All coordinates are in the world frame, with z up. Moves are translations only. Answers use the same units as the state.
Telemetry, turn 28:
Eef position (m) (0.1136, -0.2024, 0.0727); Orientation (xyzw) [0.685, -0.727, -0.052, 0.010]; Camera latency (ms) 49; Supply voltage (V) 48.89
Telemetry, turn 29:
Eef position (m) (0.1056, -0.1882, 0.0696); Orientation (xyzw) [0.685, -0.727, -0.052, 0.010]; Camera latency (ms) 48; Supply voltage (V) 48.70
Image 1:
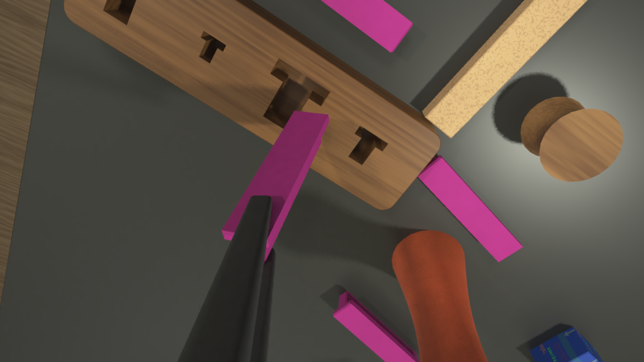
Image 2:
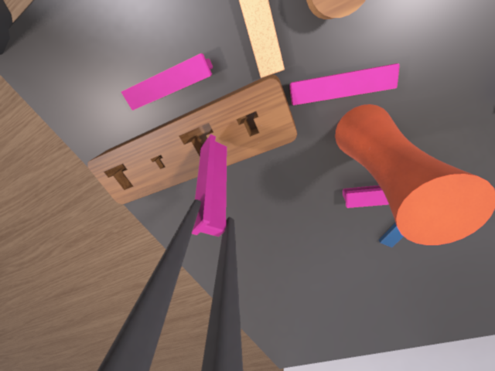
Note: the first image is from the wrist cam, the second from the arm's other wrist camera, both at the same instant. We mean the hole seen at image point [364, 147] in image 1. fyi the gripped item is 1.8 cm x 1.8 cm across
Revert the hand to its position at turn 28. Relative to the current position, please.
(0.0080, -0.0142, 0.0031)
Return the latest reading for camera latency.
48 ms
